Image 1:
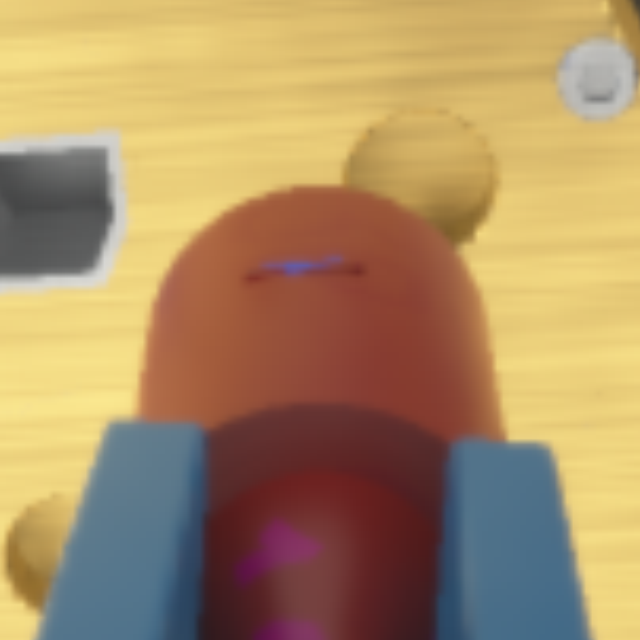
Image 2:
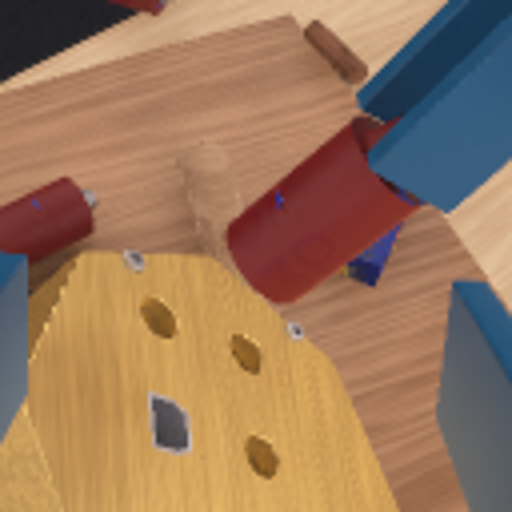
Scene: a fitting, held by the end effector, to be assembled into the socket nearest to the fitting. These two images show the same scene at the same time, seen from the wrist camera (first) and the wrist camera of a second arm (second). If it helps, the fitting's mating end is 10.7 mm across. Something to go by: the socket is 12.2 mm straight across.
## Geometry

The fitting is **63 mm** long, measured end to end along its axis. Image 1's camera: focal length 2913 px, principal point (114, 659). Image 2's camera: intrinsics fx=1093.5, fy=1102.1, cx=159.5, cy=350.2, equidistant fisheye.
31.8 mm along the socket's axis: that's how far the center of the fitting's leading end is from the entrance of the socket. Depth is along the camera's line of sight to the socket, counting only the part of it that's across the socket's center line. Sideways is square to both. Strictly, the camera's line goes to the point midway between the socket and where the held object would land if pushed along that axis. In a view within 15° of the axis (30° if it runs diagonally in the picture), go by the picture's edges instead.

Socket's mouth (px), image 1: (420, 186)
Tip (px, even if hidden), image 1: (317, 319)
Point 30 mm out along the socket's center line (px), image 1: (422, 313)
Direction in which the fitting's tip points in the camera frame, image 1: [0.06, -0.44, 0.90]
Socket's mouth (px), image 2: (159, 317)
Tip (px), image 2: (244, 276)
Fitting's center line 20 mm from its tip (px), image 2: (303, 230)
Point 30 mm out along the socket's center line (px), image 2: (238, 256)
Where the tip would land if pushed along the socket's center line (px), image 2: (159, 340)
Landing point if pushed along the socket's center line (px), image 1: (327, 184)

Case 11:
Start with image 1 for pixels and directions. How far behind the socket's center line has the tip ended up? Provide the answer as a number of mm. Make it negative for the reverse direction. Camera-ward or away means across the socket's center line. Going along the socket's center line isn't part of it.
-0.1

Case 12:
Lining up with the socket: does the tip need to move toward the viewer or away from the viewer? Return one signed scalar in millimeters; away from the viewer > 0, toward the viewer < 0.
0.1

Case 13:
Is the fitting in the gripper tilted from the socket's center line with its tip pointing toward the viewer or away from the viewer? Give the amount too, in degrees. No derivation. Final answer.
1° away

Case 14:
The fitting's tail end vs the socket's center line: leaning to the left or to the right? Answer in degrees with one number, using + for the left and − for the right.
-2

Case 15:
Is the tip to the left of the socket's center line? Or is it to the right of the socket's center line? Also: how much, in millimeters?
7.6 mm left
